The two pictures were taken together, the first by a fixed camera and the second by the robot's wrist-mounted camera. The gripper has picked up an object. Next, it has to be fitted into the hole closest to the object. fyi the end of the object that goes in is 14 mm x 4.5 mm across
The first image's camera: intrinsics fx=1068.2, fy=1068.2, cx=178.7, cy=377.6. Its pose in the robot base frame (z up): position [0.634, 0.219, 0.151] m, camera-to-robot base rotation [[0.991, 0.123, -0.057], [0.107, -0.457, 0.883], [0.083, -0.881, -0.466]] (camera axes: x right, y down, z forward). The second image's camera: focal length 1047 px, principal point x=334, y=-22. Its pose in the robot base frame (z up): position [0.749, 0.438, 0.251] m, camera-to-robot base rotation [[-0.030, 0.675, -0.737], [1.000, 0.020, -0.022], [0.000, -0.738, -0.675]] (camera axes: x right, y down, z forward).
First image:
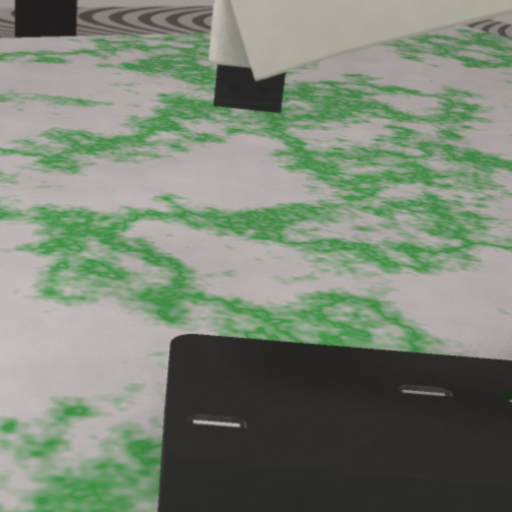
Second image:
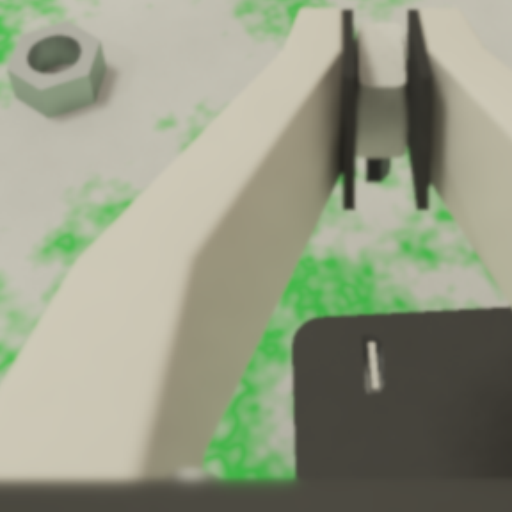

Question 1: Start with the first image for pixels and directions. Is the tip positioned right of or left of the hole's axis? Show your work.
Tip at x=247, y=107, hole at x=216, y=420
Gap along the axis ≈ 76.0 mm
Pushed straight in, it lands at x=211, y=422
Its miss has a component of 5.0 px left
Scale that way ≈ 4.14 px/mm
Offset = 5.0 / 4.14 = 1.2 mm
Answer: Left

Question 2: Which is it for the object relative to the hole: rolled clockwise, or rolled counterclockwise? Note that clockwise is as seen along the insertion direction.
Clockwise

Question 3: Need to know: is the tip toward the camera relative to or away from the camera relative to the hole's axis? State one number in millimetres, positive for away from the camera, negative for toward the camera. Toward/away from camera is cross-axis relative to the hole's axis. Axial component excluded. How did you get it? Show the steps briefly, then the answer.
The first image: tip at x=247, y=107, hole at x=216, y=420
The second image: tip at x=377, y=152, hole at x=373, y=363
Let g be the gap along the axis, d the offset away from the first image's camera, and s the offset to the right in the first image
s ≈ -1.2 mm
In the first image it looks 65.3 mm out along the axis: 0.87 g + 0.5 d = 65.3
In the second image it looks -1.4 mm across the axis (right is positive): 1.0 d + 0.07 s = -1.4
Solving: g = 75.8 mm, d = -1.3 mm
Answer: -1.3
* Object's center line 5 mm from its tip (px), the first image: x=249, y=83
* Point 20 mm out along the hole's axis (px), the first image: x=225, y=346
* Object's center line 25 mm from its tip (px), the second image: x=381, y=58
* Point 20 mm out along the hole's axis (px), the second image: x=376, y=317
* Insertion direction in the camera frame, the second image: [0.00, 0.74, 0.68]
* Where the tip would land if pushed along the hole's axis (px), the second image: x=367, y=358
